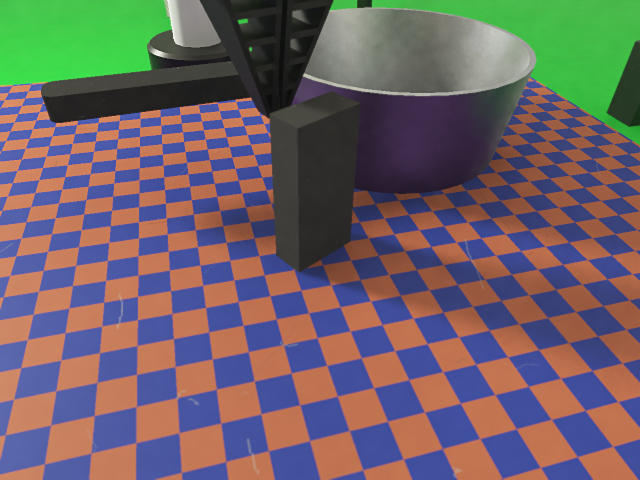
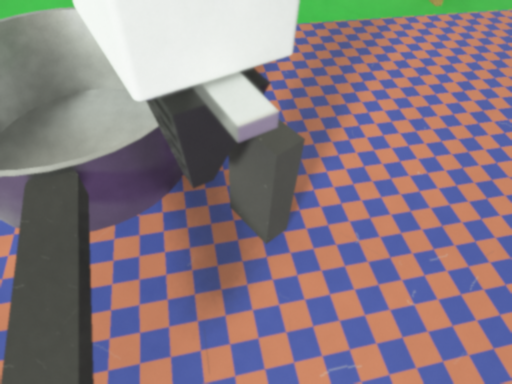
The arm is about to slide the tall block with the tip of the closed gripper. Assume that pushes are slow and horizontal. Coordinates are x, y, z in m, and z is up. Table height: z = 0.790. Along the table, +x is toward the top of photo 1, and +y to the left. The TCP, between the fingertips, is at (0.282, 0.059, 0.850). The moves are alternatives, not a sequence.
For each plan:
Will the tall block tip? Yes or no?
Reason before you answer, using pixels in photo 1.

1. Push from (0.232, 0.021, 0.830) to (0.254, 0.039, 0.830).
Center of mass: (314, 185)
Path: (355, 208) to (313, 180)
The push is 0.040 m up, and the edge of the base is 0.009 m past the center of mass.
Tipping takes table friction over about 0.2, and most tables have more.
Answer: Yes

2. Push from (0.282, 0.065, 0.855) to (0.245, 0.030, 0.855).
Center of mass: (314, 185)
Path: (259, 103) to (335, 142)
The push is 0.065 m up, and the edge of the base is 0.009 m past the center of mass.
Tipping takes table friction over about 0.1, and most tables have more.
Answer: Yes
